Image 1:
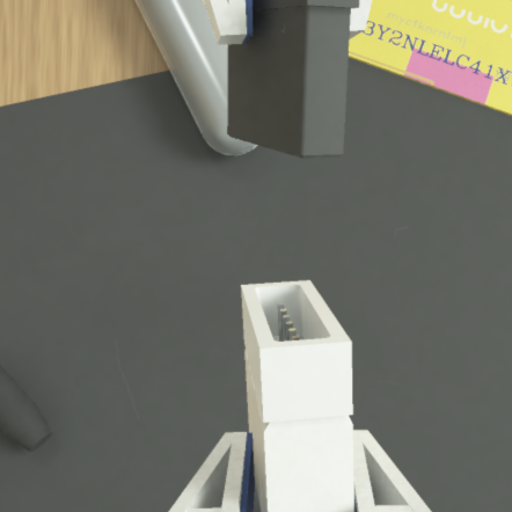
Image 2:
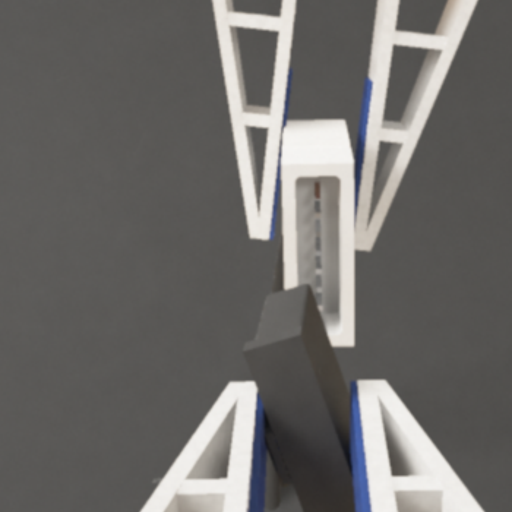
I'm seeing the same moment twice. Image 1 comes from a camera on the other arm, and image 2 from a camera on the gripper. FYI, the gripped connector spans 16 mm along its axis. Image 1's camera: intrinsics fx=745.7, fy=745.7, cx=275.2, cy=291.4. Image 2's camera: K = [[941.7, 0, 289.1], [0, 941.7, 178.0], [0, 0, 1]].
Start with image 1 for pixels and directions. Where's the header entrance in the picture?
x=288, y=309
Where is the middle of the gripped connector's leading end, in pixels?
x=279, y=145
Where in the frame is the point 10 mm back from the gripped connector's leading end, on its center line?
x=282, y=51
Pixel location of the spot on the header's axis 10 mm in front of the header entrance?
x=285, y=218
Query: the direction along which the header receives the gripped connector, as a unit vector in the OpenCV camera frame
[0.04, 0.96, 0.26]
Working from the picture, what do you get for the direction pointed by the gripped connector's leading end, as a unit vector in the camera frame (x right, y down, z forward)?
[-0.03, 0.95, 0.30]
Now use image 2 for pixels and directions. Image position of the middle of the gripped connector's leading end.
x=318, y=373
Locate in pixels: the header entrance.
x=318, y=257
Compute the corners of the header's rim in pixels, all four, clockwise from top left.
x=294, y=176, x=340, y=175, x=342, y=334, x=298, y=335
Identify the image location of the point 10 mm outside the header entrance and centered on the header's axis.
x=320, y=289
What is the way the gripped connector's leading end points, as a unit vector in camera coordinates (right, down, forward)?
[0.07, -0.23, 0.97]
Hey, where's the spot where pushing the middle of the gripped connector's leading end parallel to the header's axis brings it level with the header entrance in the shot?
x=315, y=307
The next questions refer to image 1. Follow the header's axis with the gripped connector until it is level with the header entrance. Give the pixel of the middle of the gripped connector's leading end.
x=285, y=293
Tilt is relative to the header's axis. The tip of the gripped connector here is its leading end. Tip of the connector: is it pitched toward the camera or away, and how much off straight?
Away, 3°
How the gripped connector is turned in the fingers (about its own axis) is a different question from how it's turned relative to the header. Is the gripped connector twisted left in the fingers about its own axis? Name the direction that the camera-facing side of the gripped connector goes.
No
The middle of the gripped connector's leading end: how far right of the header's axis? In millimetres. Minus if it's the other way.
-0.3
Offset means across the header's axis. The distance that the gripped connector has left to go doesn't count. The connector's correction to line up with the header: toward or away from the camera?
Toward
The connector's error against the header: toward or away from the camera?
Away
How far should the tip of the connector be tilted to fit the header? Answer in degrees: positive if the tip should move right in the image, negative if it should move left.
+4°
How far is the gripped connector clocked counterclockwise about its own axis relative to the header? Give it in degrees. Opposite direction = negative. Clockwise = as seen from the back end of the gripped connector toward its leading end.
18
